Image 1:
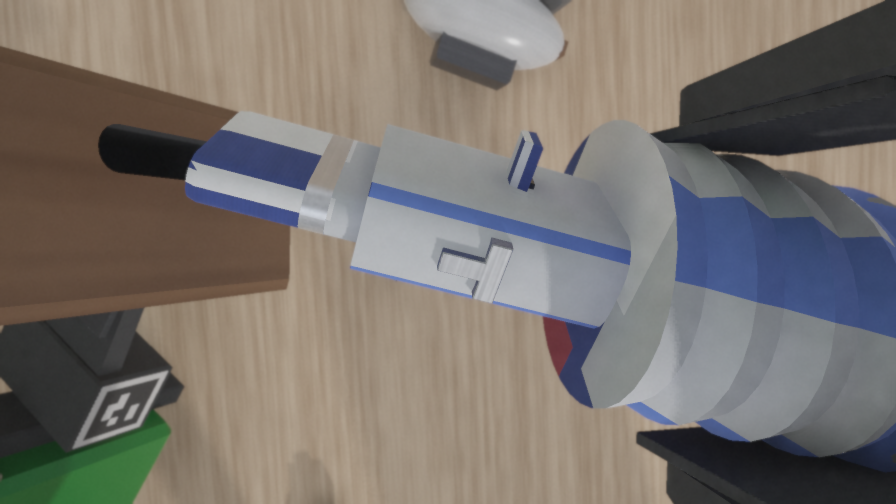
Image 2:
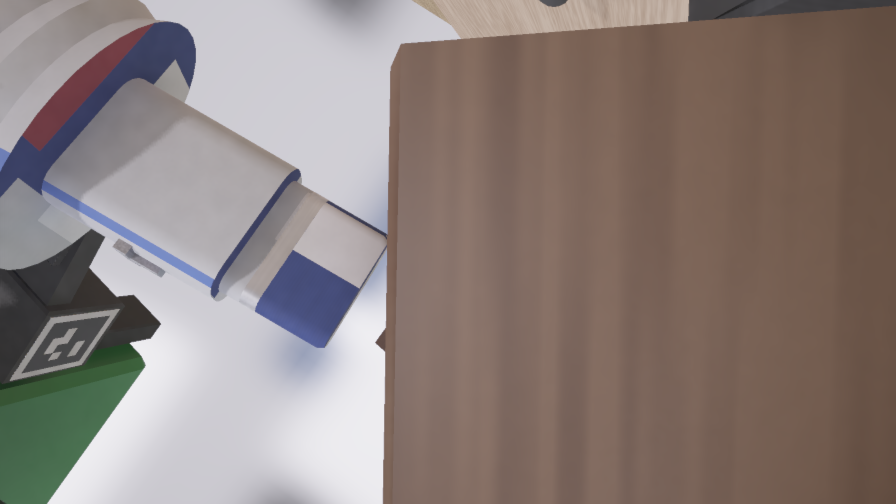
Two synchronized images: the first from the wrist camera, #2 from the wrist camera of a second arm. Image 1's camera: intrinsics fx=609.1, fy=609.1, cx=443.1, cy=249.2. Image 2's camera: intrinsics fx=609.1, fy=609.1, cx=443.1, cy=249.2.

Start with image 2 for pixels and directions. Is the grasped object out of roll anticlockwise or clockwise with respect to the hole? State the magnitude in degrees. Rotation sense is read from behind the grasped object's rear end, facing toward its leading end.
anticlockwise, 24°
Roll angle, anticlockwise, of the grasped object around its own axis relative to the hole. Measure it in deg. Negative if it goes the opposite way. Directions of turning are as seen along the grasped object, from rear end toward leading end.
24
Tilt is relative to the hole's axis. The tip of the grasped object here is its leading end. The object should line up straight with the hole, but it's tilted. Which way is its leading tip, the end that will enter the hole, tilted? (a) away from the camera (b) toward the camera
a
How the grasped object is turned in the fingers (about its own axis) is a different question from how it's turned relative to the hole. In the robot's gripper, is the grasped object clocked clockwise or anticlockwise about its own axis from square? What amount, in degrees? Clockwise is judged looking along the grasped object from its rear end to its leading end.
anticlockwise, 27°
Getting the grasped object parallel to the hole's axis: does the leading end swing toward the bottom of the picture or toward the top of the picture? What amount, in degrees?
up, 28°
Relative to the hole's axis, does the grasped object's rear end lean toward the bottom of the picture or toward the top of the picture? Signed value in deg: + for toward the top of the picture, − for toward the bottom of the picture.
28
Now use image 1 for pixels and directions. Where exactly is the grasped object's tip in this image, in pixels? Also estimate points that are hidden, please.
(217, 150)
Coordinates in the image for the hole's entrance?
(172, 156)
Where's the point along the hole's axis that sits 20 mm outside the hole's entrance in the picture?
(320, 152)
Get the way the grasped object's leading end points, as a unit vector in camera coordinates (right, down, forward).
[-0.96, -0.25, -0.13]
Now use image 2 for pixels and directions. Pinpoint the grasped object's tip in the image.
(358, 292)
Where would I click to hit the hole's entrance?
(429, 266)
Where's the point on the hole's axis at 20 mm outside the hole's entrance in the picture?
(296, 262)
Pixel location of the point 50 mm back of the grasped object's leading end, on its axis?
(50, 113)
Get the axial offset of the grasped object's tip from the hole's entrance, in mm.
10.2 mm
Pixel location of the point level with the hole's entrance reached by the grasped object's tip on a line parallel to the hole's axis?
(428, 295)
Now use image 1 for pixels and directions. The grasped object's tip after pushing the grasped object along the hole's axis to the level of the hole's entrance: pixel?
(144, 153)
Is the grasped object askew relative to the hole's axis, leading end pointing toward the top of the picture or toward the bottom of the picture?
up
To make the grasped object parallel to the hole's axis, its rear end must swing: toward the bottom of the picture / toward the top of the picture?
up
